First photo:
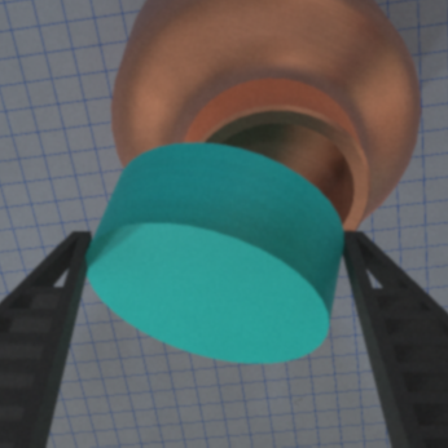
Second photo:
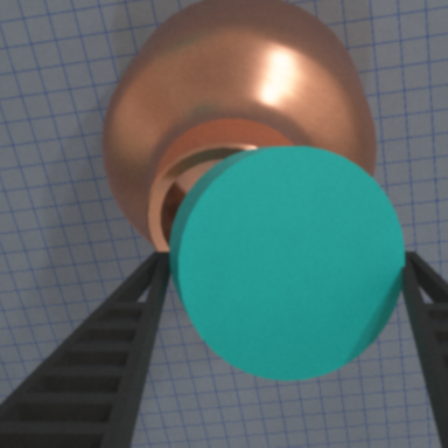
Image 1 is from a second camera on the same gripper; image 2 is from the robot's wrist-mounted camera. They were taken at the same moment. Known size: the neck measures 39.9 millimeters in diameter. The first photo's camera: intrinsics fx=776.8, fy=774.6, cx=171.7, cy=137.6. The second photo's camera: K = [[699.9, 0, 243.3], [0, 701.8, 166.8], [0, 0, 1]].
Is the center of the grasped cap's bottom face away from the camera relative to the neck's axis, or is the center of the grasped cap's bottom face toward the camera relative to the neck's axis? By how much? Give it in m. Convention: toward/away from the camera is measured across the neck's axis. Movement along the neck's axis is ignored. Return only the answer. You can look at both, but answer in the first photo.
0.001 m toward
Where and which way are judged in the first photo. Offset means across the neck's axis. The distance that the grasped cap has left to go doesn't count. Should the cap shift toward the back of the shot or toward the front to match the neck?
Toward the back
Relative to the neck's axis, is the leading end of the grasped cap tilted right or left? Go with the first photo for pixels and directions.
Right
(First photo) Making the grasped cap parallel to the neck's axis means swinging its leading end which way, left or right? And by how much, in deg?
16.9 deg left
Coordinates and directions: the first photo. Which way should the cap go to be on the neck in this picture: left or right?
right
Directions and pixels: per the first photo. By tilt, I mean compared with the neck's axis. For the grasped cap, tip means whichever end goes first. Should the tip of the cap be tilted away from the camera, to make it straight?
Yes
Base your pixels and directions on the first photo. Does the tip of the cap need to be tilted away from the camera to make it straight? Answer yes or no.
yes
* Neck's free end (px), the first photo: (275, 194)
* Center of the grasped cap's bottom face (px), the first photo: (227, 220)
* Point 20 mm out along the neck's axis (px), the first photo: (282, 246)
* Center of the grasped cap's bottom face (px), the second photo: (272, 250)
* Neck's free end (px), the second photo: (229, 222)
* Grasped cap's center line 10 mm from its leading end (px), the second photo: (284, 257)
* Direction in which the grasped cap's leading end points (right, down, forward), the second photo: [-0.20, -0.02, 0.98]
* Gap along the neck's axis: 0.011 m
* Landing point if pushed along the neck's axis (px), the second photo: (273, 224)
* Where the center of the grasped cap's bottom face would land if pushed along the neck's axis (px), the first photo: (226, 192)
